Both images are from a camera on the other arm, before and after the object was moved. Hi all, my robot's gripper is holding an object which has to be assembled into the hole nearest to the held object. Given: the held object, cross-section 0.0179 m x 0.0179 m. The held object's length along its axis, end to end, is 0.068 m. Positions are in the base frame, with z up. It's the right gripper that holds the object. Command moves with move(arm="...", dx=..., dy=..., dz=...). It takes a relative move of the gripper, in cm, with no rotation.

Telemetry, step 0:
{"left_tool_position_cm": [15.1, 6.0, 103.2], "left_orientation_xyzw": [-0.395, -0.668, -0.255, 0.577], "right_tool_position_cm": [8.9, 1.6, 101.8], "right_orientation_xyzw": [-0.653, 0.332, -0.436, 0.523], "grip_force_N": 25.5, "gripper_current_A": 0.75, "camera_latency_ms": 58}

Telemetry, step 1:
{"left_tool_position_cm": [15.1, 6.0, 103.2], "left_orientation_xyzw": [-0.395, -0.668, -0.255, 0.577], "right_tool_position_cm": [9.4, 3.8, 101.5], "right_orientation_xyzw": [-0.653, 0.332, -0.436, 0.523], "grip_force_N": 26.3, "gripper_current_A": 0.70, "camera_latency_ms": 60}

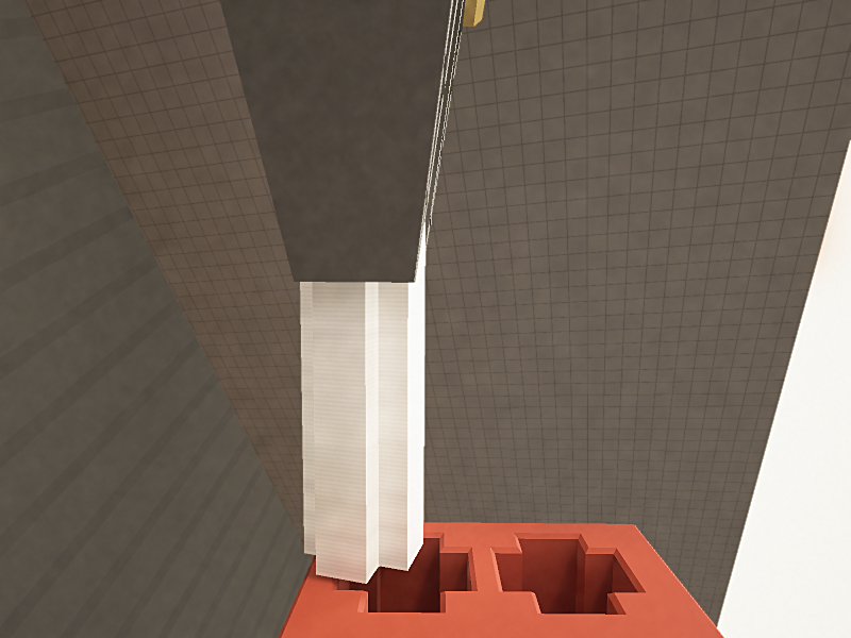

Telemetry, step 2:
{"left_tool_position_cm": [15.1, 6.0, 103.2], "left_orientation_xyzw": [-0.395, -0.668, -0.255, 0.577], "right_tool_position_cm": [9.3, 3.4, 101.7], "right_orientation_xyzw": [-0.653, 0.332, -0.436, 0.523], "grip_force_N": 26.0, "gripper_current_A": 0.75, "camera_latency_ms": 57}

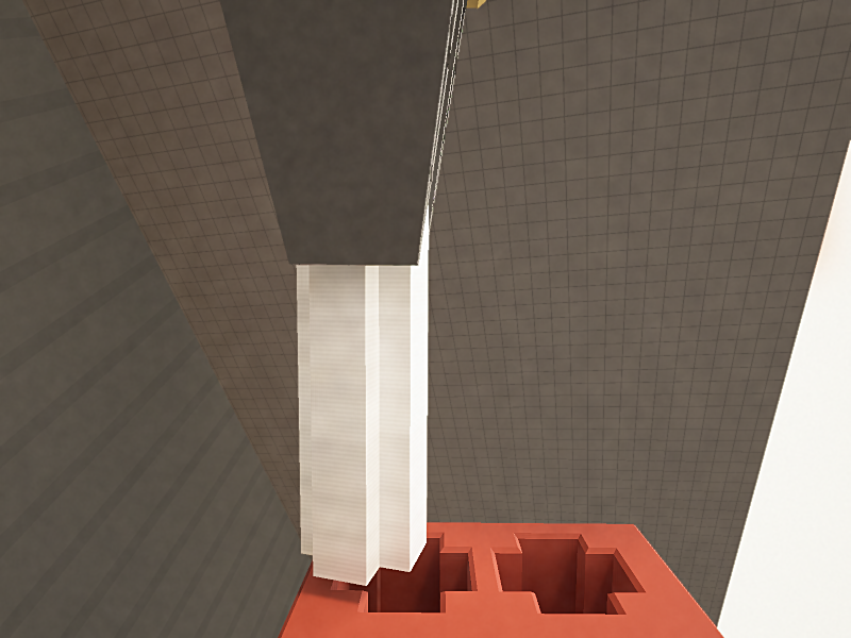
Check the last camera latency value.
57 ms
